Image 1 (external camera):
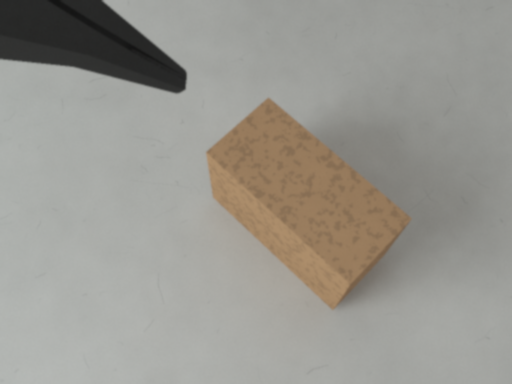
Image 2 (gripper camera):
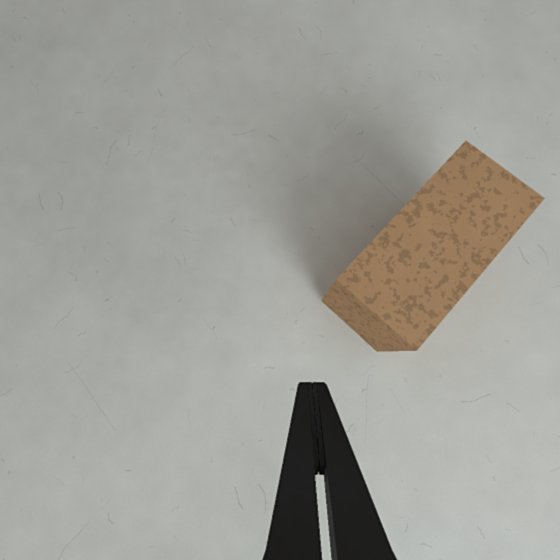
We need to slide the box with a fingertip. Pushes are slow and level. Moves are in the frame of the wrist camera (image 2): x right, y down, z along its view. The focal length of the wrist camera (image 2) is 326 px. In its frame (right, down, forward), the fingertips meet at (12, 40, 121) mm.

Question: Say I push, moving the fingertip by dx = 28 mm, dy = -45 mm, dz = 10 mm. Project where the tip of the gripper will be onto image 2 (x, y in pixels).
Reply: (379, 267)

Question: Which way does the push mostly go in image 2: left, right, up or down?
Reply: up

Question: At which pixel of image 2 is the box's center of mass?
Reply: (416, 256)

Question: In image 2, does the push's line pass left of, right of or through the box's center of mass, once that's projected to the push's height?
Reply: Left of it

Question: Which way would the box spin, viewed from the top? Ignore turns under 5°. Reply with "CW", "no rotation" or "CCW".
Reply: CW

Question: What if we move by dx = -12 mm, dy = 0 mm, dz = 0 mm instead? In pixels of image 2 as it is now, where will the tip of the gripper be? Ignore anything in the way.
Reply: (279, 385)

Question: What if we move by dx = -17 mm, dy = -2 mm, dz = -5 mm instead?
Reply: (265, 384)

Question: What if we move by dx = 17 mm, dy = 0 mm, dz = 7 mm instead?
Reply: (352, 380)

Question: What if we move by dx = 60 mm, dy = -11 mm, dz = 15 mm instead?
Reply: (452, 347)

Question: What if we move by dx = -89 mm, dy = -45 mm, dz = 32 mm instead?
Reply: (115, 269)
